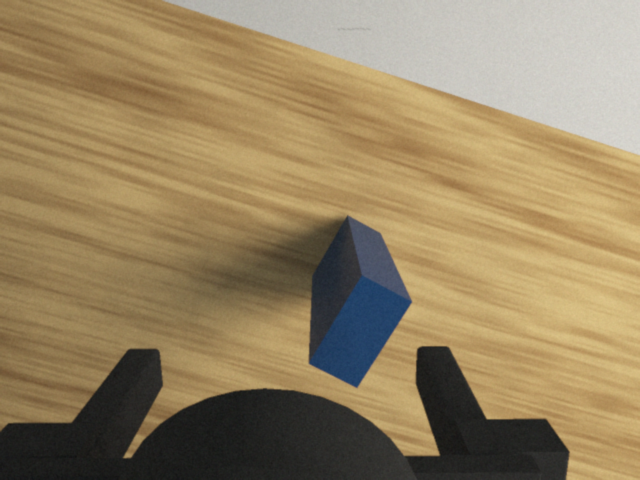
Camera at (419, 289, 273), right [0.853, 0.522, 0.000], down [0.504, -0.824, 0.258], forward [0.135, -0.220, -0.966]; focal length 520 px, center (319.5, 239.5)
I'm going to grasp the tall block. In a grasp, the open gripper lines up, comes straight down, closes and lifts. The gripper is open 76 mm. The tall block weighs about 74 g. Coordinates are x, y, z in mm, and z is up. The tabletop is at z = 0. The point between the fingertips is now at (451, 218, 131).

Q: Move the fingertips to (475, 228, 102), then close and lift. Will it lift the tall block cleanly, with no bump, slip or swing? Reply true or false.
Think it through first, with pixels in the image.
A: Open fingertips: (261, 336) and (473, 334)
Their height above the table: 102 mm
Way in: clear.
Between the pads: nothing. They close 2 mm short of it.
Answer: false

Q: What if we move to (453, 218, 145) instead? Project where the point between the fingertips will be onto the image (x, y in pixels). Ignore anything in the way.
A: (293, 392)

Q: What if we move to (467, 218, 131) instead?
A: (334, 390)

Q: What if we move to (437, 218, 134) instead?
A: (245, 347)

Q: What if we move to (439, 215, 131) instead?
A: (248, 355)

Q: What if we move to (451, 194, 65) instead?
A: (269, 333)

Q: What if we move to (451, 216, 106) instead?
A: (289, 334)

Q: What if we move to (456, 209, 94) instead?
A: (293, 342)

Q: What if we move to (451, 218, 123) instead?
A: (290, 352)
